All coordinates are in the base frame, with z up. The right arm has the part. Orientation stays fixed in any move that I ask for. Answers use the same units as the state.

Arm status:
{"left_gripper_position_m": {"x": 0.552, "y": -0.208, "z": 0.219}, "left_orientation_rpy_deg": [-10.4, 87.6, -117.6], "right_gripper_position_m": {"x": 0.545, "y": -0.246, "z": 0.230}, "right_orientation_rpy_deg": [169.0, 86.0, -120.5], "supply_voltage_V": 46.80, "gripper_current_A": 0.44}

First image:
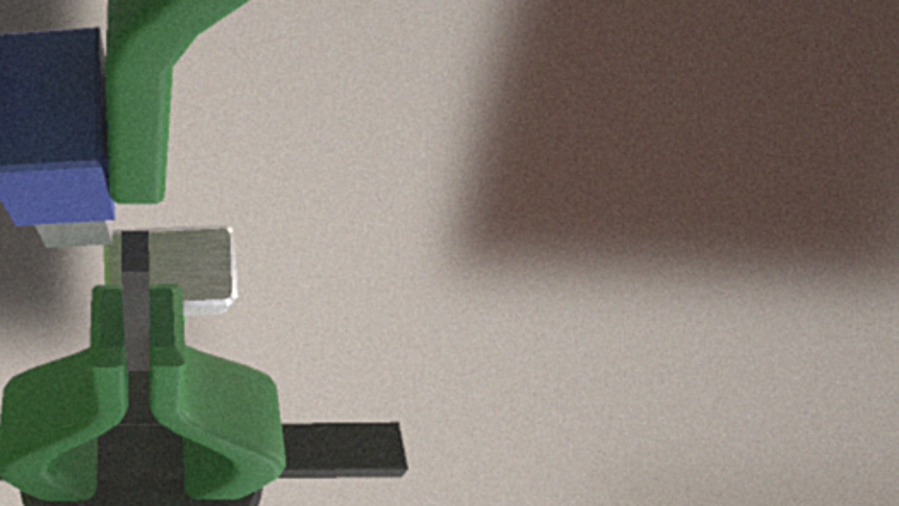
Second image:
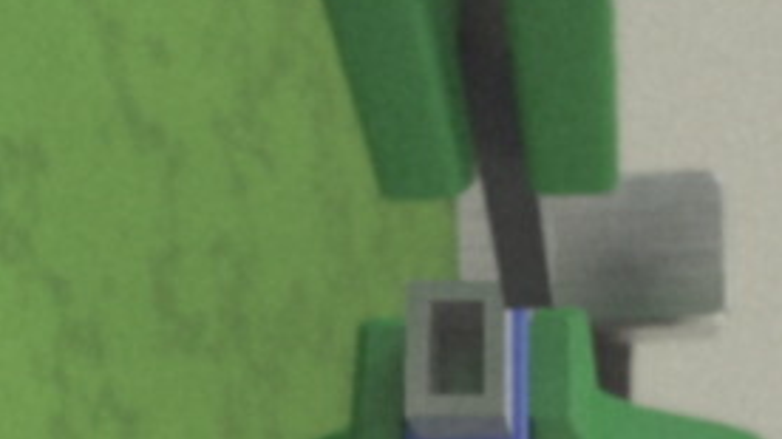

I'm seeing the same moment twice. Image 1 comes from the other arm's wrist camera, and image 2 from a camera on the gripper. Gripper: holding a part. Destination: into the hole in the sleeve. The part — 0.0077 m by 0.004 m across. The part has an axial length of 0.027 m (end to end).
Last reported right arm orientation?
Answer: [169.0, 86.0, -120.5]

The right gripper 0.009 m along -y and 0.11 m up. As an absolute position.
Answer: {"x": 0.545, "y": -0.255, "z": 0.340}
